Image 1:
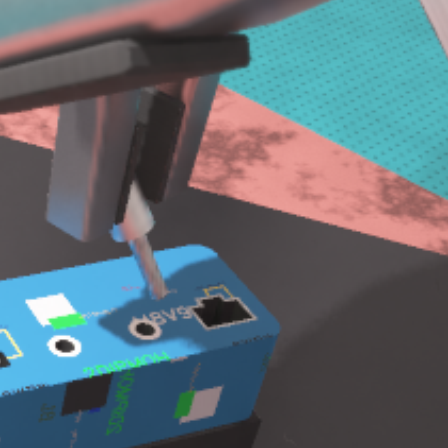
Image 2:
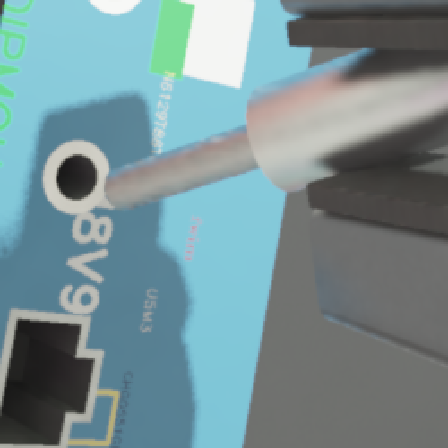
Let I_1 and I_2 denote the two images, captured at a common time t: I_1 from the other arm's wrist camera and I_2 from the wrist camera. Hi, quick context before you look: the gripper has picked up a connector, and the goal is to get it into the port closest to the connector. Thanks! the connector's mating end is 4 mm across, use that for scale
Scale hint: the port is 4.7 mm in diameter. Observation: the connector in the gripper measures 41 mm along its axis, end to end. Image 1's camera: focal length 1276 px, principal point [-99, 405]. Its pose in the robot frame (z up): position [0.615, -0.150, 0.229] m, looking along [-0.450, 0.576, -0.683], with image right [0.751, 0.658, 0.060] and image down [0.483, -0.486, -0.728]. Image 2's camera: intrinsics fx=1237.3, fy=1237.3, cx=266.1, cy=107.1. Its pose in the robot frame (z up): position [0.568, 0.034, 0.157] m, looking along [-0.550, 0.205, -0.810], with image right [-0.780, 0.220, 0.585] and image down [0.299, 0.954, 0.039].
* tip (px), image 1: [160, 296]
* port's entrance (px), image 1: [145, 329]
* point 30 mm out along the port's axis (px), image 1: [171, 221]
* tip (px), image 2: [113, 191]
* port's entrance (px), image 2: [76, 177]
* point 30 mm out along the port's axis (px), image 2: [250, 209]
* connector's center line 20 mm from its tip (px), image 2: [297, 132]
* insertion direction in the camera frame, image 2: [-0.59, -0.04, 0.81]
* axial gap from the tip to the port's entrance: 10.7 mm
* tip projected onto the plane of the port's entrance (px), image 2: [61, 181]
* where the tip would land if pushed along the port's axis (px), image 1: [151, 333]

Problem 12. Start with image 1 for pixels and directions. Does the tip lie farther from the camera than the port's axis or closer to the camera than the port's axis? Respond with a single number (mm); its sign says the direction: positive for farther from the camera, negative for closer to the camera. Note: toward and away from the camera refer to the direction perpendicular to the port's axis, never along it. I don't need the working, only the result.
-0.8

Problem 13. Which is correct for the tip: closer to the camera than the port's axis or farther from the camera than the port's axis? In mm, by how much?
0.8 mm closer

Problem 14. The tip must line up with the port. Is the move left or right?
left

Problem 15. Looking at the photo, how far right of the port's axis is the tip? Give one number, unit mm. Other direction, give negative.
1.5

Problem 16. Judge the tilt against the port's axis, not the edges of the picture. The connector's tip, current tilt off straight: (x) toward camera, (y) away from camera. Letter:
x

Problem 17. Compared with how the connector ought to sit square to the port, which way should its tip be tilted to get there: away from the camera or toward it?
Away from the camera

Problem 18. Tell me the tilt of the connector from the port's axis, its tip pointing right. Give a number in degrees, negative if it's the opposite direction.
30.2

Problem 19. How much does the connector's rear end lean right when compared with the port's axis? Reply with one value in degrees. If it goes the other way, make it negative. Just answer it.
-30.2

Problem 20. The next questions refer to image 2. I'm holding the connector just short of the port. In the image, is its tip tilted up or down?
Down
